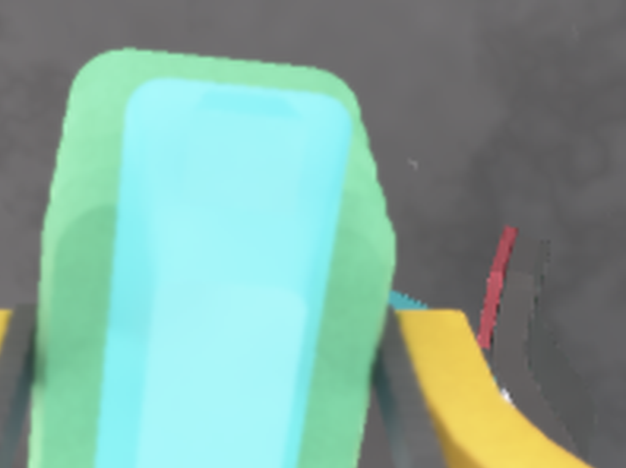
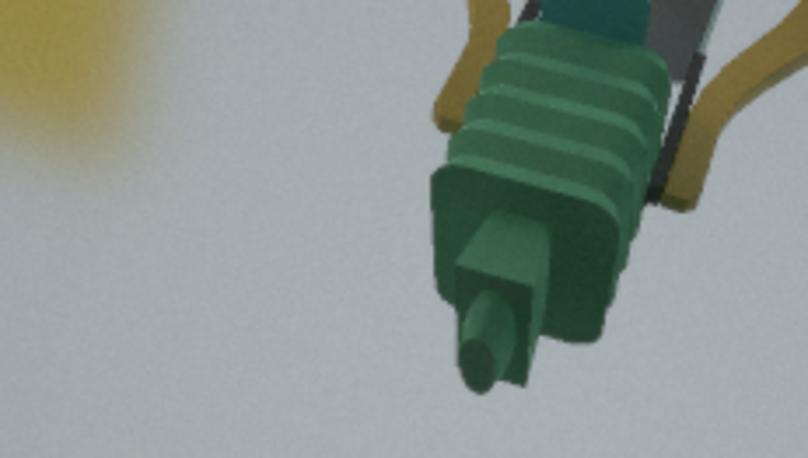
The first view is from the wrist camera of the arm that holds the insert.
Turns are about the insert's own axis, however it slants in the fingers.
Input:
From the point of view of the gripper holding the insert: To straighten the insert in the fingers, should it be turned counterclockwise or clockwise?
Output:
counterclockwise
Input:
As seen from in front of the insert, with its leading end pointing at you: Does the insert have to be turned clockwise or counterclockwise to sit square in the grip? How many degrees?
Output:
6.2° clockwise
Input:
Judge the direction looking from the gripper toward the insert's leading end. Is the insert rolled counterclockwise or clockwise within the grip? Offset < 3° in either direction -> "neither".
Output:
clockwise
